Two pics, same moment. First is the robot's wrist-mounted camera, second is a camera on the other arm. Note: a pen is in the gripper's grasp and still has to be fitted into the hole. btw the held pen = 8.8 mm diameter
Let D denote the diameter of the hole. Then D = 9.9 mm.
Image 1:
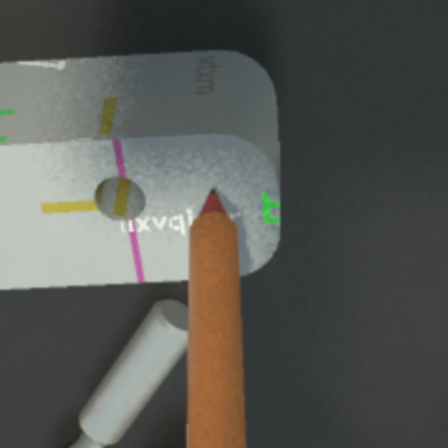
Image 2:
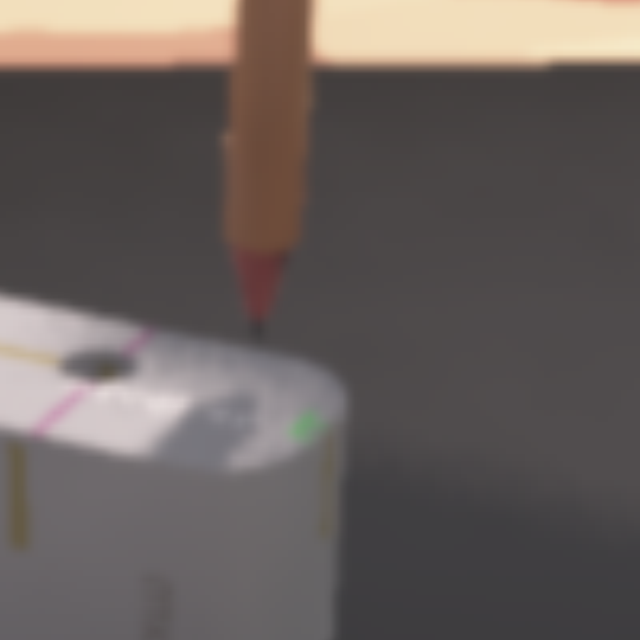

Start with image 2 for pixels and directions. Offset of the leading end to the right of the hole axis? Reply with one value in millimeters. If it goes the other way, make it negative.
18.7

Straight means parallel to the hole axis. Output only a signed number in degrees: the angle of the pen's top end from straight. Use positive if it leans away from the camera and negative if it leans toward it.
-2.7

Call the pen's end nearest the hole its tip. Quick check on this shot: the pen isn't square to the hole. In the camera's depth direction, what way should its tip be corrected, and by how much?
Toward the camera, 2.7°

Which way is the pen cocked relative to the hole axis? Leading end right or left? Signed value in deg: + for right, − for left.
-1.0

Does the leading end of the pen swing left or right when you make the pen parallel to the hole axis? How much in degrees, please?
1.0 degrees right

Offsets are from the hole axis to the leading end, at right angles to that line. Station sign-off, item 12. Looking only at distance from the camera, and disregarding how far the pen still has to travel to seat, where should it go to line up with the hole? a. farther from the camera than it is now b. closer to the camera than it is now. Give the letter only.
a

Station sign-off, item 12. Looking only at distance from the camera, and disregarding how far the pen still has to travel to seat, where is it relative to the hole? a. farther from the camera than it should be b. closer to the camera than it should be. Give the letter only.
b
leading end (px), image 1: [212, 190]
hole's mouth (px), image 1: [120, 199]
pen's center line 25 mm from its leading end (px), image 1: [214, 275]
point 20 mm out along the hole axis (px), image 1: [110, 261]
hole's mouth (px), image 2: [98, 366]
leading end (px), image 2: [256, 339]
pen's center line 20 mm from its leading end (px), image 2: [265, 178]
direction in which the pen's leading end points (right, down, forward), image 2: [-0.03, 0.77, 0.63]
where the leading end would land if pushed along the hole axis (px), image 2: [254, 382]
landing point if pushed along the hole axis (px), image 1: [213, 174]

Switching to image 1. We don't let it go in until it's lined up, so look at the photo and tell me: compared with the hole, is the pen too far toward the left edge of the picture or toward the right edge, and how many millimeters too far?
Toward the right edge, 17.2 mm

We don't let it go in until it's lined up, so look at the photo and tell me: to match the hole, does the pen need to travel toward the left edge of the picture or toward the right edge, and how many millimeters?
Toward the left edge, 17.2 mm

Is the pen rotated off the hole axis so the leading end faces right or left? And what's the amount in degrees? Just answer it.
2.4 degrees left

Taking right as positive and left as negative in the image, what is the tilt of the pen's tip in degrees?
-2.4°
